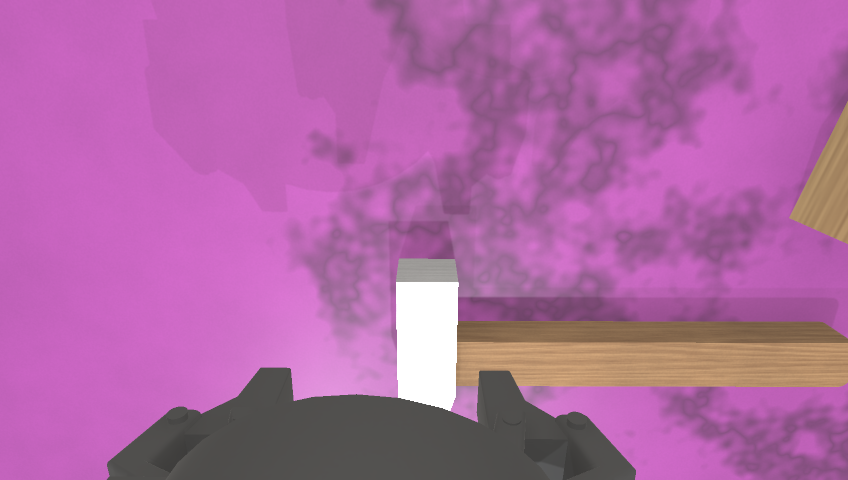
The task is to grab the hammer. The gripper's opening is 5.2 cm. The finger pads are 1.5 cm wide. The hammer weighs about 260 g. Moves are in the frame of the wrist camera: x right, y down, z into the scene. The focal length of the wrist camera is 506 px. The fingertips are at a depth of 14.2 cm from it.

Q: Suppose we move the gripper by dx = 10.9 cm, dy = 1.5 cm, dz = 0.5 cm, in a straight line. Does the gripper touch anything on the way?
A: No

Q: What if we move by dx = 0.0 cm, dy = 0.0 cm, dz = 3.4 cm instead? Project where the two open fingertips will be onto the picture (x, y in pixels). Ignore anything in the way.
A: (318, 361) and (467, 363)

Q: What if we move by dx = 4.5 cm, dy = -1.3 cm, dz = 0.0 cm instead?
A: (452, 342) and (637, 345)

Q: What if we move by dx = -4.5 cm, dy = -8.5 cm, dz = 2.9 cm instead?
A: (183, 113) and (336, 115)
